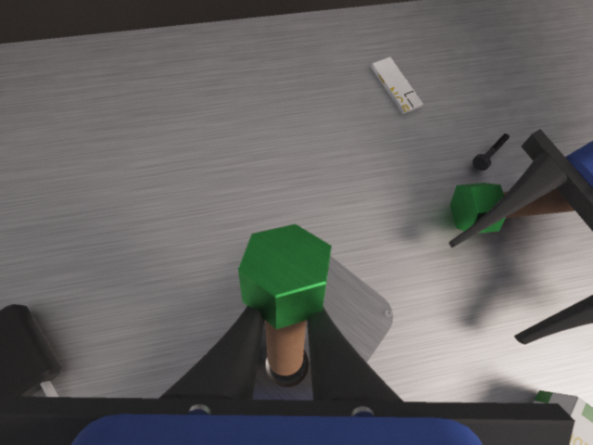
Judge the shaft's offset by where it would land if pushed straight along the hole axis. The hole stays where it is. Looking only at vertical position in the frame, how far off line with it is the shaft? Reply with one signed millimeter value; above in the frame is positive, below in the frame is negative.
+2.1 mm
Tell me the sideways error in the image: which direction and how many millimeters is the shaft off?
Left, 1.3 mm
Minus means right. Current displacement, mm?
1.3 mm
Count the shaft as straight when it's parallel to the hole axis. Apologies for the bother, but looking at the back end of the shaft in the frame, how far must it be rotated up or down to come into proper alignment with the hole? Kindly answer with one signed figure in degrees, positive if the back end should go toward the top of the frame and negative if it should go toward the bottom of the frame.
-27.2°
